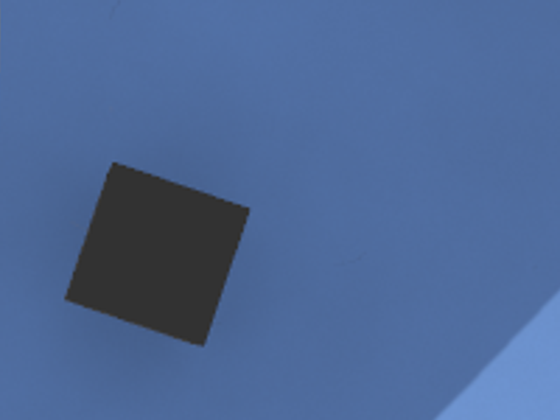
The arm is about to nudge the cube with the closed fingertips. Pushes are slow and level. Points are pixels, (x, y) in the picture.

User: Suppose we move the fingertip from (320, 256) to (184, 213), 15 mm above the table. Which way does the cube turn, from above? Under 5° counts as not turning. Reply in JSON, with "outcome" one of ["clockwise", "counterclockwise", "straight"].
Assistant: {"outcome": "counterclockwise"}
